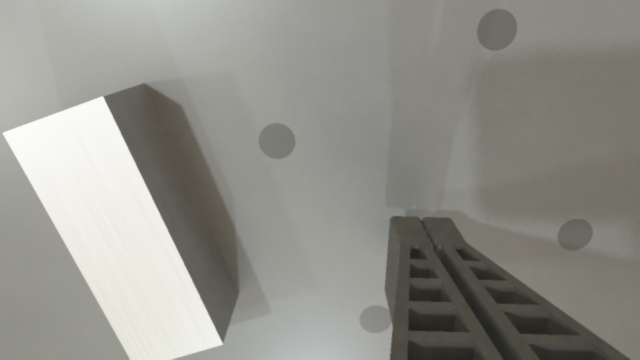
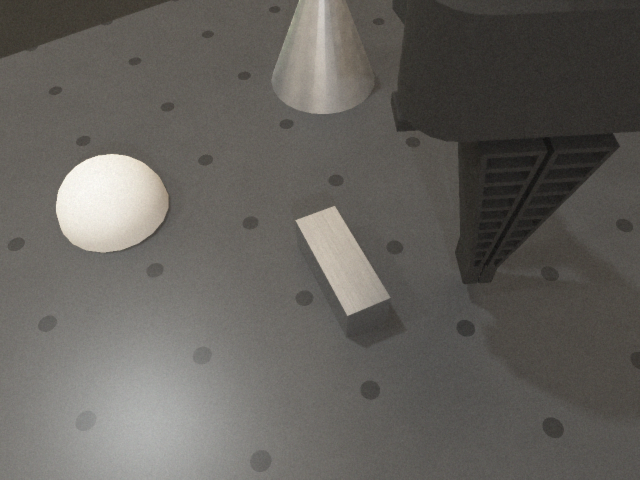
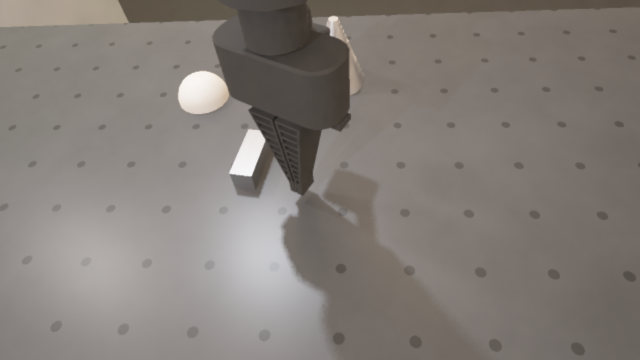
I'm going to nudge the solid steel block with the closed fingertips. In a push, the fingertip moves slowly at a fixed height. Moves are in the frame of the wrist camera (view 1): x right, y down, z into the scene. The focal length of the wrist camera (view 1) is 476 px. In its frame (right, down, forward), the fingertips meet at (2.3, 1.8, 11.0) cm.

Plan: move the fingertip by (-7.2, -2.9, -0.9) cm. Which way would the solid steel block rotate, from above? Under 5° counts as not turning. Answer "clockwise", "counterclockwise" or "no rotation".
counterclockwise

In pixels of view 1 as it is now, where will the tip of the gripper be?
(89, 125)

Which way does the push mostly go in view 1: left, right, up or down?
left

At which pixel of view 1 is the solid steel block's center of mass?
(140, 225)

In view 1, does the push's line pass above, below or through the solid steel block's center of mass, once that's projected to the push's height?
Above it

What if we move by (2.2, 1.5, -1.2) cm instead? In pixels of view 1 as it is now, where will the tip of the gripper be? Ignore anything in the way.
(535, 335)

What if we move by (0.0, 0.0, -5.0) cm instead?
(498, 318)
